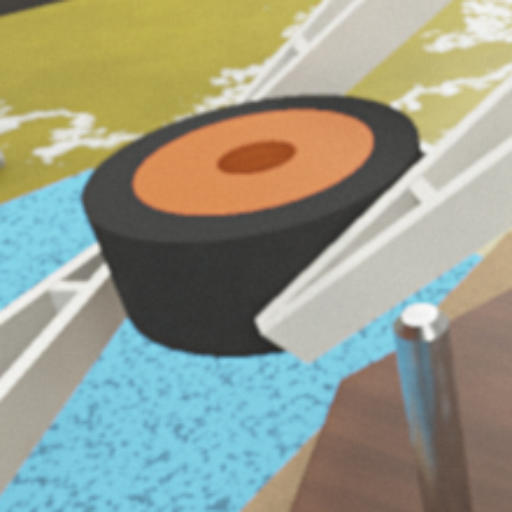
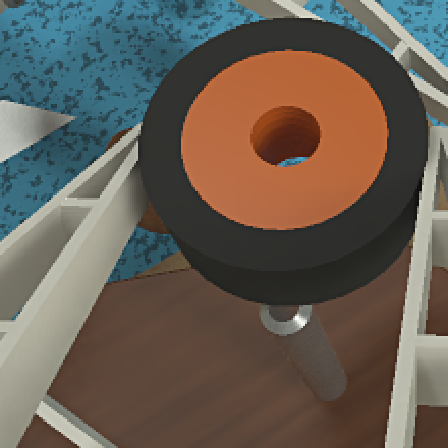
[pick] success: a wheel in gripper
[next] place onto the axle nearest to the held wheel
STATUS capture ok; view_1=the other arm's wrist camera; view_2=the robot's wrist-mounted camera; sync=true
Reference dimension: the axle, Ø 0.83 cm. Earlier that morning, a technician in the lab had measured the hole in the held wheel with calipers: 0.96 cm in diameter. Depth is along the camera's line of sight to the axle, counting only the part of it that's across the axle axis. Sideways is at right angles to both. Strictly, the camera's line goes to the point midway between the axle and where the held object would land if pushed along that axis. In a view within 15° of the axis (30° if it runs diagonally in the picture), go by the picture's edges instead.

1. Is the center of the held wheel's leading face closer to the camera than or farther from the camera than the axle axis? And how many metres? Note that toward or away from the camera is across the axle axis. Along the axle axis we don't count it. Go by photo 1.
closer, 0.0010 m
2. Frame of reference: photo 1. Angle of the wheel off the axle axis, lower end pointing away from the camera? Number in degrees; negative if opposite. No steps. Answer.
-1.8
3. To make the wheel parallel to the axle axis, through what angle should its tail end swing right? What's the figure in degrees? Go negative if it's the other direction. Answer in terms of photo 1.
2.0
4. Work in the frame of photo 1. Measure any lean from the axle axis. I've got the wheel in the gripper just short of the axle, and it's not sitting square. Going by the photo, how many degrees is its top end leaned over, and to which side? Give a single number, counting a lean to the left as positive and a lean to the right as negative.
2.0°
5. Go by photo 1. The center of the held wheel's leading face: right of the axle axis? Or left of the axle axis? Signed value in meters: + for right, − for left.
-0.0162
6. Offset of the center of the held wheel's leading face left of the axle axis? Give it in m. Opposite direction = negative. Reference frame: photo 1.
0.0162
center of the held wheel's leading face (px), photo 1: [288, 266]
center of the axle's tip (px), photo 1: [419, 314]
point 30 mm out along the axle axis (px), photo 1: [391, 127]
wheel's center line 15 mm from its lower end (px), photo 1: [259, 165]
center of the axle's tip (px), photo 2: [283, 306]
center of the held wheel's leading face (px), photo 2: [298, 184]
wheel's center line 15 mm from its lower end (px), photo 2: [286, 139]
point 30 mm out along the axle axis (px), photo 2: [246, 243]
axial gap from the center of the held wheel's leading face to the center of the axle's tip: 0.0128 m
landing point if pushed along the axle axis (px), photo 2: [309, 214]
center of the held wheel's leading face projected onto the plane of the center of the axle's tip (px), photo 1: [306, 341]
